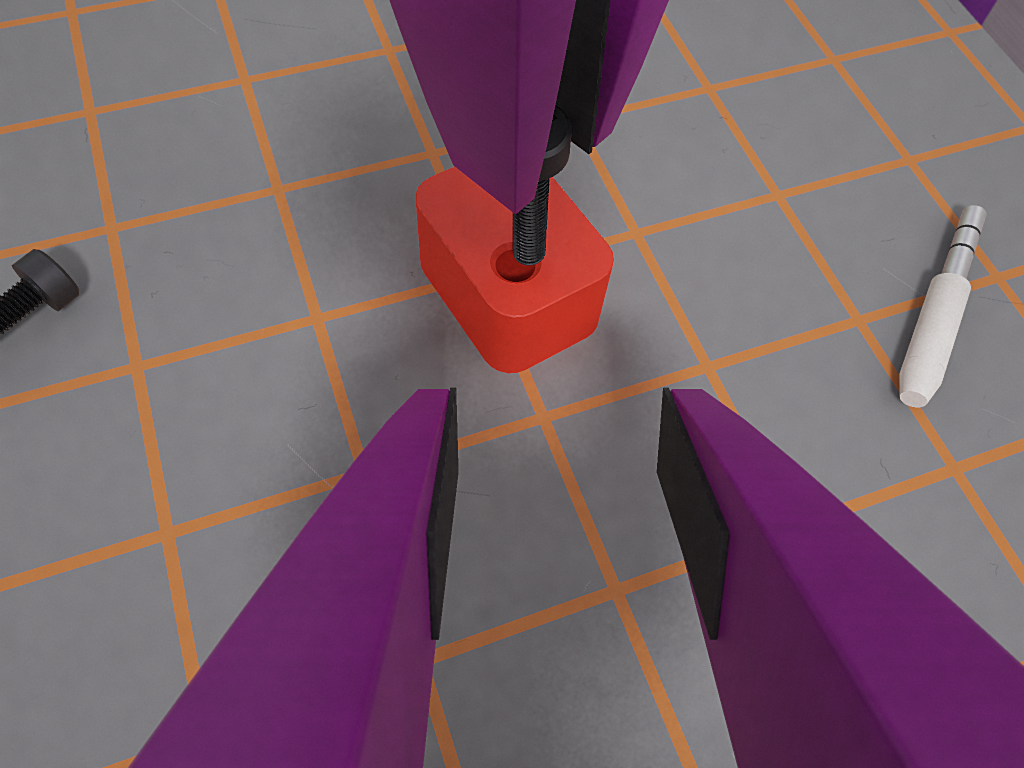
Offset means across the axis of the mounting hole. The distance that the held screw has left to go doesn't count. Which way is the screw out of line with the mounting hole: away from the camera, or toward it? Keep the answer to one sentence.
It is out of line away from the camera.

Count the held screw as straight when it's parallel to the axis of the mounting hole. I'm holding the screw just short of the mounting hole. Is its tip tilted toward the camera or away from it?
Away from the camera.

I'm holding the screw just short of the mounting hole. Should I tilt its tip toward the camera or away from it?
Toward the camera.

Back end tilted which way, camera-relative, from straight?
Toward the camera.

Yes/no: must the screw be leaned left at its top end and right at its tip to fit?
no

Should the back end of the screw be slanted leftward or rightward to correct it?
It should be slanted rightward.

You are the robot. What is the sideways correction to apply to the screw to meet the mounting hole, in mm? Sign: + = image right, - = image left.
-2.9 mm

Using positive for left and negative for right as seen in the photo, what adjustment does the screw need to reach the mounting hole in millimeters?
+2.9 mm

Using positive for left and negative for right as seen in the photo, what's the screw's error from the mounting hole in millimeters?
-2.9 mm
